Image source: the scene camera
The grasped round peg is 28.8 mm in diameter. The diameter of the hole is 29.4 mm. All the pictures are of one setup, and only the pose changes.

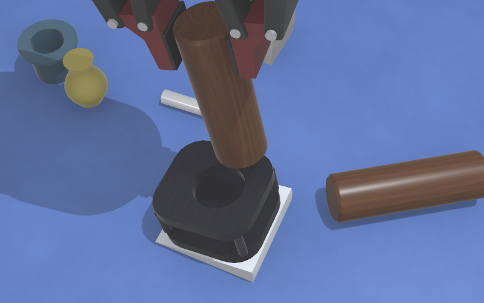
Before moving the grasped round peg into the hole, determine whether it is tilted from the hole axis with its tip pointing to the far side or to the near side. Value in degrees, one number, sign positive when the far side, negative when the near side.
0
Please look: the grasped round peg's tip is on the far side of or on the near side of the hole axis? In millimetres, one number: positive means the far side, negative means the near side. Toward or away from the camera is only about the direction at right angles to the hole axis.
9.8
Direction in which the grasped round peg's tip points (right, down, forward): [0.21, 0.58, 0.79]

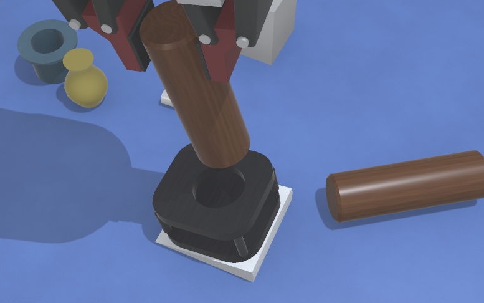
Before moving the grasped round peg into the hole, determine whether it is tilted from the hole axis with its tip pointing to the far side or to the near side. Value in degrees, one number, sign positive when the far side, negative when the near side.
3
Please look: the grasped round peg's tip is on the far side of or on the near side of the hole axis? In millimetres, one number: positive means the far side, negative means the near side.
3.2
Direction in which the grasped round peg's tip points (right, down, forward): [0.25, 0.53, 0.81]
